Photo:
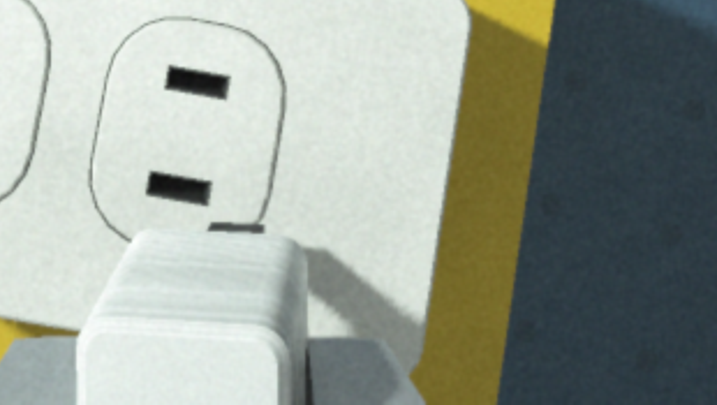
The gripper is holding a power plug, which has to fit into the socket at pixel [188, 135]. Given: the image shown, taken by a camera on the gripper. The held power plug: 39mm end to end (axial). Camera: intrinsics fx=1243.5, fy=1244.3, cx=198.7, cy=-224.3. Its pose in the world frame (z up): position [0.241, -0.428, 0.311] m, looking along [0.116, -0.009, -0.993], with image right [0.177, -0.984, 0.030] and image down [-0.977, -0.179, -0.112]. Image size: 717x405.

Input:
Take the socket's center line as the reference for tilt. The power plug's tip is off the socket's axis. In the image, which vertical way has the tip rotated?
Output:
Up

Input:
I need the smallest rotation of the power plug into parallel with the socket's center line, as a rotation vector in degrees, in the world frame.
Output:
[9, 8, 0]

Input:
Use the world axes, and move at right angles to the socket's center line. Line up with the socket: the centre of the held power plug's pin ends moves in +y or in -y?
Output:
+y

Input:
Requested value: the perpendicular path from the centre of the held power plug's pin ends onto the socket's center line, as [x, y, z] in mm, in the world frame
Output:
[14.7, 8.5, 0.0]

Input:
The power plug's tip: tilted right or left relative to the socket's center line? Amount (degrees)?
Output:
Right, 11°

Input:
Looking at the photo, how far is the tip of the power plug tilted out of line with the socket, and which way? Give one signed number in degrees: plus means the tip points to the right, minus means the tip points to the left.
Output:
11°

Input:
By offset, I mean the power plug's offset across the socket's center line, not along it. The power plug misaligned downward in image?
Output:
Yes

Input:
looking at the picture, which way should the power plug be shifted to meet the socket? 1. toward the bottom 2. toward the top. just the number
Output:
2

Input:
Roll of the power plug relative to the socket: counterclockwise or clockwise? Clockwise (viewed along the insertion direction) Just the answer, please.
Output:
Counterclockwise

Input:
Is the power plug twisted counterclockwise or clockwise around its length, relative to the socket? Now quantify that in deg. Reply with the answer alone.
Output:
Counterclockwise, 10°

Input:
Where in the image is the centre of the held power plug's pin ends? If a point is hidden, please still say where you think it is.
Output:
(238, 282)

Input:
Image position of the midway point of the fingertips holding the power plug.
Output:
(199, 369)

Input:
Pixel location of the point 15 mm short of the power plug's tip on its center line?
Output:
(220, 341)

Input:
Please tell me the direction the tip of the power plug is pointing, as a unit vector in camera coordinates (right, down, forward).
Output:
[0.16, 0.00, 0.99]

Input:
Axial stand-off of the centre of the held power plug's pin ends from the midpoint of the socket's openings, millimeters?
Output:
Hard to tell when looking along the axis: probably 0 to 12 mm. A look from the side would settle it.

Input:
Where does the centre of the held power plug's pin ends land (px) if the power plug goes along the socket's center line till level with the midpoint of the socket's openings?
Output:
(236, 271)

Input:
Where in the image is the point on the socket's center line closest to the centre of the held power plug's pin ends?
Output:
(189, 142)
